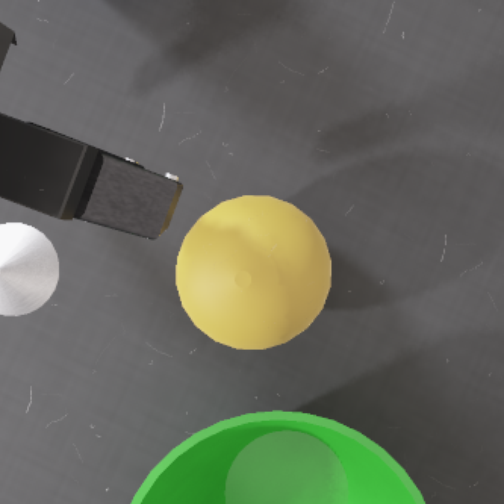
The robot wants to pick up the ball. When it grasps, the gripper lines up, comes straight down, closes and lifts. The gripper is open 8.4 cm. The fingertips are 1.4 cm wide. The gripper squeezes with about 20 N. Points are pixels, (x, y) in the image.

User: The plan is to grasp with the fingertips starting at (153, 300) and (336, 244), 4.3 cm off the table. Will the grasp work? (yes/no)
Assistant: yes
